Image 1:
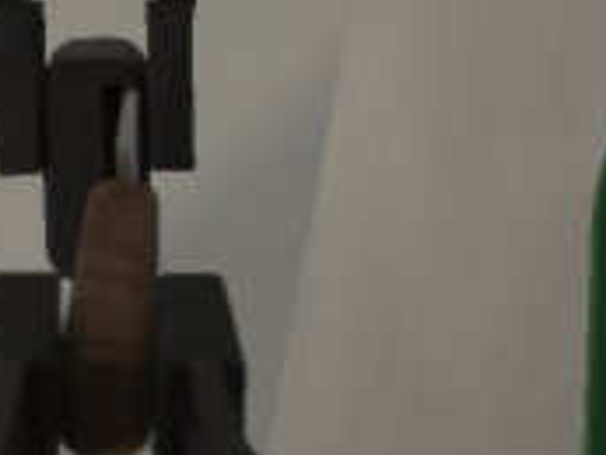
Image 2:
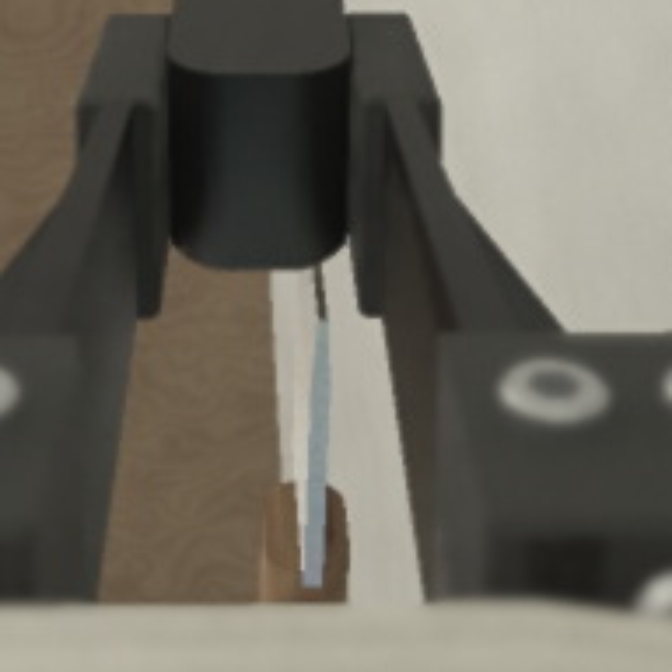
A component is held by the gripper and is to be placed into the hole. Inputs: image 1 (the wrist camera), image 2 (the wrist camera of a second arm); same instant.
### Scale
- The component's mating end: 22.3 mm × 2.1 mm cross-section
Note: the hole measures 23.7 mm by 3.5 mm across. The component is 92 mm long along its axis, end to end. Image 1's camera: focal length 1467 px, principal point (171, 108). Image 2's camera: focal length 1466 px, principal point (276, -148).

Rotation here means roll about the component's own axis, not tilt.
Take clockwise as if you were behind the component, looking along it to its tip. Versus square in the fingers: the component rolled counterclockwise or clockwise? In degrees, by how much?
Counterclockwise, 1°
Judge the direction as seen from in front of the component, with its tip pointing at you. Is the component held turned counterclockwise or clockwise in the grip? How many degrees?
Clockwise, 1°
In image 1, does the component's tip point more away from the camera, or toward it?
Away
